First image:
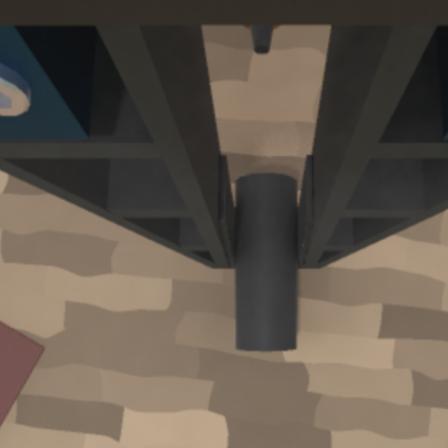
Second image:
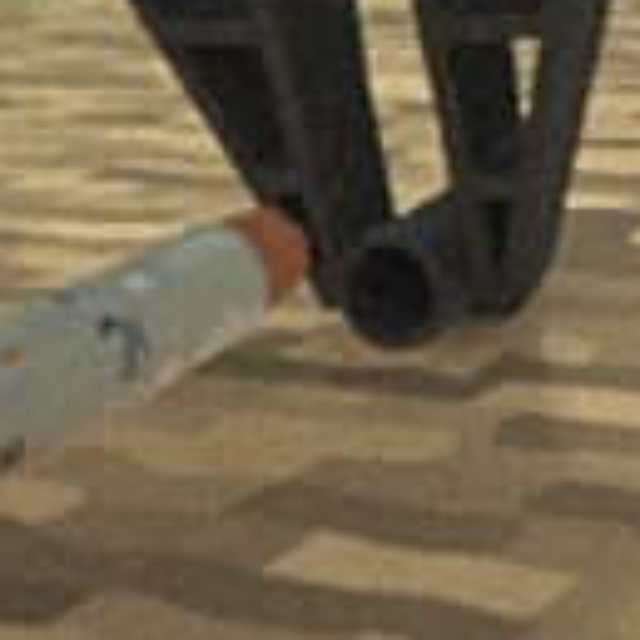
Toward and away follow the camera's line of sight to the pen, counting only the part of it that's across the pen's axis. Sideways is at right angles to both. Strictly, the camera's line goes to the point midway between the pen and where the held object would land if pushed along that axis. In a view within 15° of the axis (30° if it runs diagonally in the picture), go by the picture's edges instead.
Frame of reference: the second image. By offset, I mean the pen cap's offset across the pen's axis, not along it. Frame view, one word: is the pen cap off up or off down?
down
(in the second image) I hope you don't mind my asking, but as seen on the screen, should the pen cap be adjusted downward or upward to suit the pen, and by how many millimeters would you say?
Upward, 11.5 mm
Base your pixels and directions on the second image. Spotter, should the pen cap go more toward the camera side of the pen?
Yes
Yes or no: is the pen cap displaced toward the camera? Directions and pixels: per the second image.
No
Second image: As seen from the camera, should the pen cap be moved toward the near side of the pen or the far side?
near
